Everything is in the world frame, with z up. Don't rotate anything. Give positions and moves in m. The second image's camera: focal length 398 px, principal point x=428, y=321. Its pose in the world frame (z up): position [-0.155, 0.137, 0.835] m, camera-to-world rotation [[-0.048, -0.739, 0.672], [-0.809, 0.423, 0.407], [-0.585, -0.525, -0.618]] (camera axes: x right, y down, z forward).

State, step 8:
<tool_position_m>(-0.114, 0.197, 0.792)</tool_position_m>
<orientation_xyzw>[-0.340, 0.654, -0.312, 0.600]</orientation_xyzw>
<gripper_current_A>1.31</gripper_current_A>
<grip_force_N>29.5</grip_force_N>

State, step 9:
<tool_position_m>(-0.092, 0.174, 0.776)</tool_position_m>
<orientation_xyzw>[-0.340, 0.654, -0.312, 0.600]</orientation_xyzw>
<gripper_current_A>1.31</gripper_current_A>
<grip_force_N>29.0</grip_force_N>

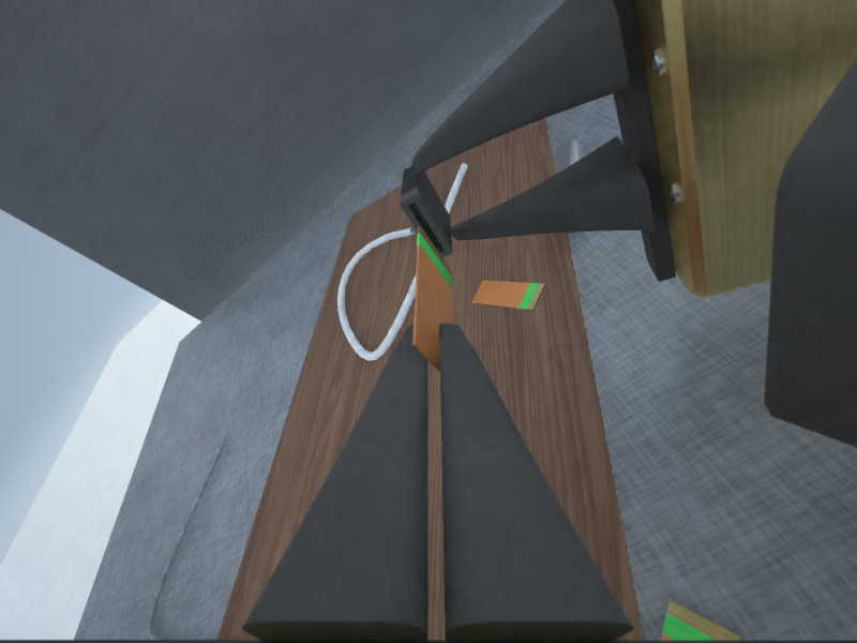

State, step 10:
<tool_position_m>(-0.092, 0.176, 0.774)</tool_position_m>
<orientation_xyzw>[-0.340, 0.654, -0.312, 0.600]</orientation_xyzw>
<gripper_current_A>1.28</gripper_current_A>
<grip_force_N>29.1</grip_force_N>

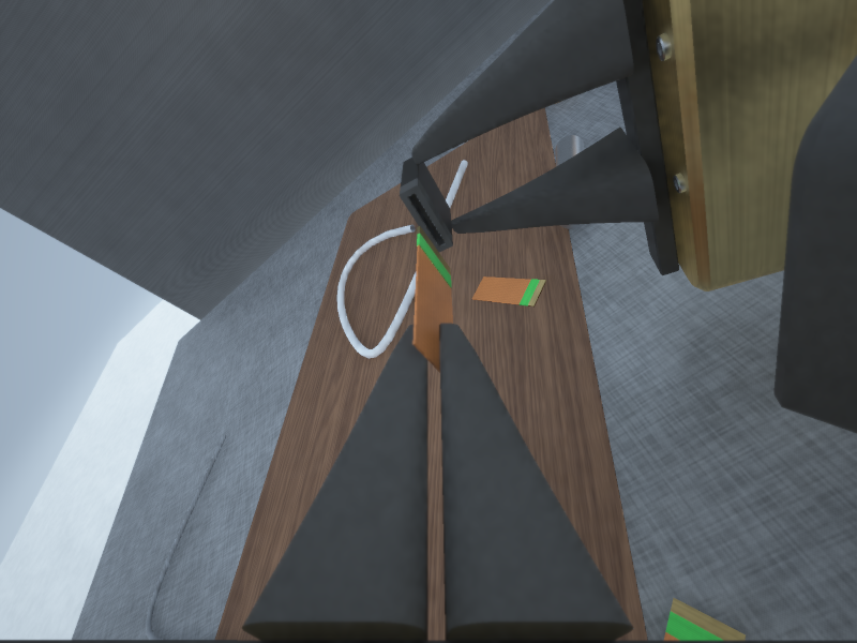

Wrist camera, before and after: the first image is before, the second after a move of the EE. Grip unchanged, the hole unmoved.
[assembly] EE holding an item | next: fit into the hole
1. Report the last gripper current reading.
1.28 A
